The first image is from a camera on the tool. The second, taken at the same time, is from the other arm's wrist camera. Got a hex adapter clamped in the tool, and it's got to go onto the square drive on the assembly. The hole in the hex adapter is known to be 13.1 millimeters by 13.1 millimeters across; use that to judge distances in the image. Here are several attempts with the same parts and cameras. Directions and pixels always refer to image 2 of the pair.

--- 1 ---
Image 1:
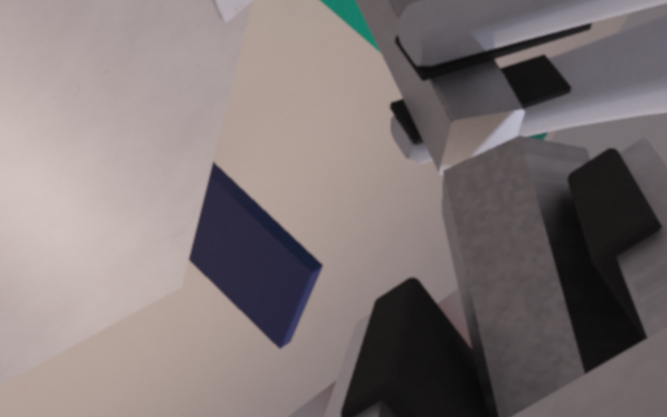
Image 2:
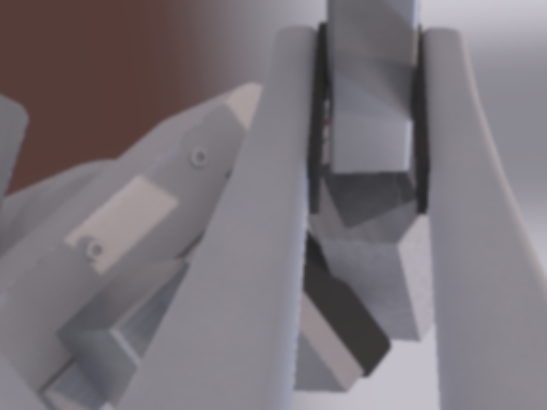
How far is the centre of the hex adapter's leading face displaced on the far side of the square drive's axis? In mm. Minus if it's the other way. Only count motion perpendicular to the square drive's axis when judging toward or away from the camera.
-2
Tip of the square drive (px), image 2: [367, 141]
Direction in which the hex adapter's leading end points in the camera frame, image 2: [-0.14, -0.66, -0.74]
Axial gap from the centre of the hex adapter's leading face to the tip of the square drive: 8 mm

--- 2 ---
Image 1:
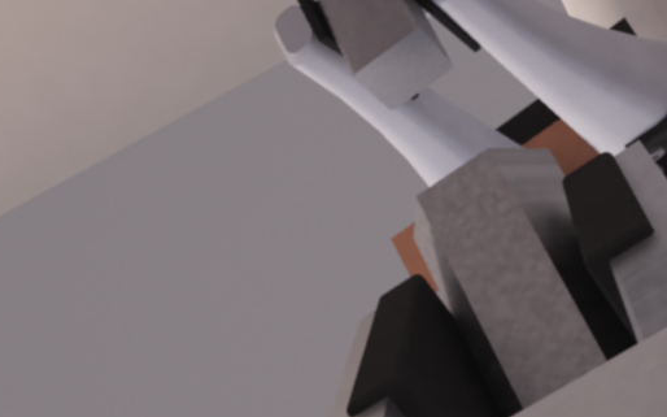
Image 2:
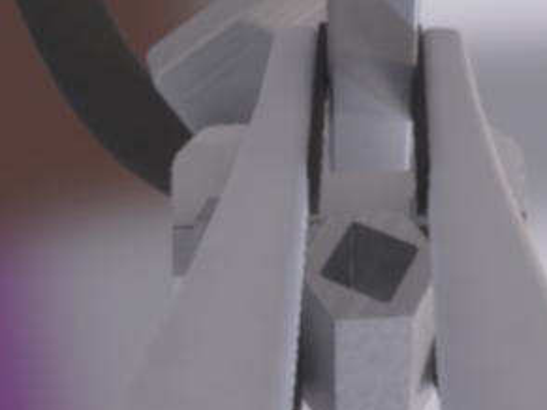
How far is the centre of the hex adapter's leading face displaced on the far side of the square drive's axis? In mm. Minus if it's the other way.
-9
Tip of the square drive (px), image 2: [367, 141]
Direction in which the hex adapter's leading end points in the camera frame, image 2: [0.01, -0.81, -0.58]
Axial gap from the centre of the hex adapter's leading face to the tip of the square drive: 21 mm

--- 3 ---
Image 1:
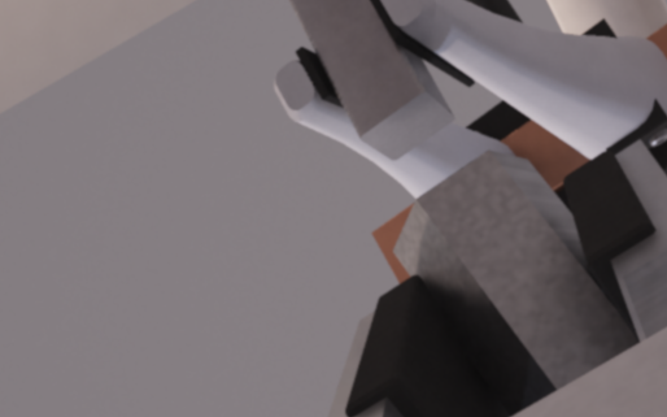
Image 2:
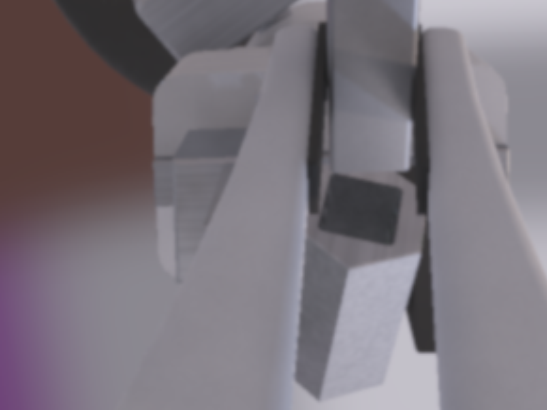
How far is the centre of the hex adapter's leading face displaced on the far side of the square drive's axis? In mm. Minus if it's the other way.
-2
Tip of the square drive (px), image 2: [367, 141]
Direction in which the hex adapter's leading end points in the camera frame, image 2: [0.15, -0.80, -0.59]
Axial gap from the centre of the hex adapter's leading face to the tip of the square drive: 15 mm
